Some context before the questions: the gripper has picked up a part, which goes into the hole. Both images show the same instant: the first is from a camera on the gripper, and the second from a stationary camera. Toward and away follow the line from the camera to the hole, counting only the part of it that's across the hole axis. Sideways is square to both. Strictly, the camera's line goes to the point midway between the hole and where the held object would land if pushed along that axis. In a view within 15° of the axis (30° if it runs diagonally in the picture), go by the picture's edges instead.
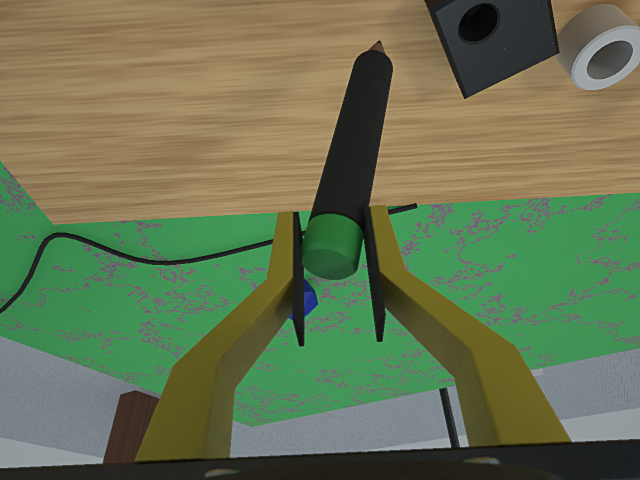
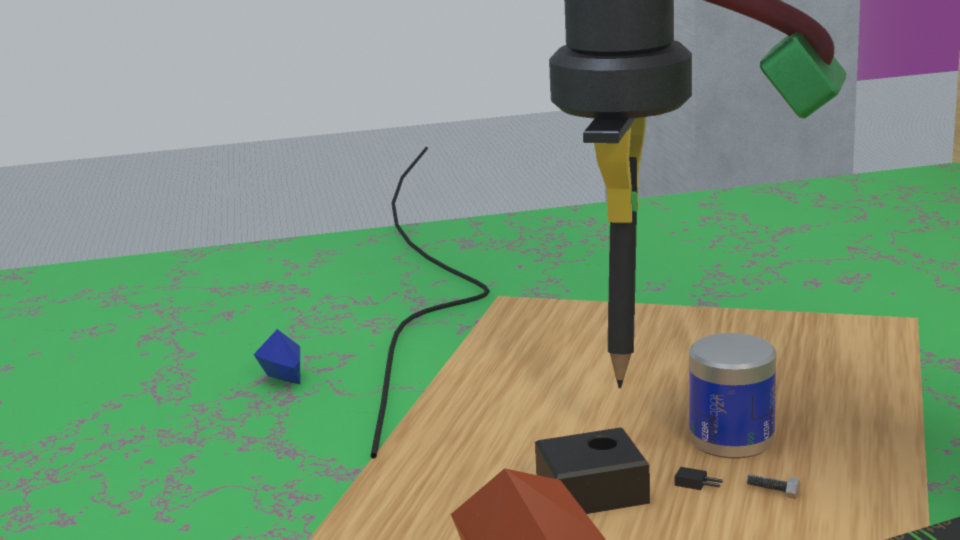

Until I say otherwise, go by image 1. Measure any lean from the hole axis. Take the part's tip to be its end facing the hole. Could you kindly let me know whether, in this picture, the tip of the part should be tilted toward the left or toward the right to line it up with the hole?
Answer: The tip should be tilted toward the left.

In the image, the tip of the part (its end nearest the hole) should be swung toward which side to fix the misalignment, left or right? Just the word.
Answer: left

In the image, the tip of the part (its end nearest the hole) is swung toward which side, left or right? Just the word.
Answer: right

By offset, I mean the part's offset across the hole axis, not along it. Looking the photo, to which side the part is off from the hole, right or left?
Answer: Left

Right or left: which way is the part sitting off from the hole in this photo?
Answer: left
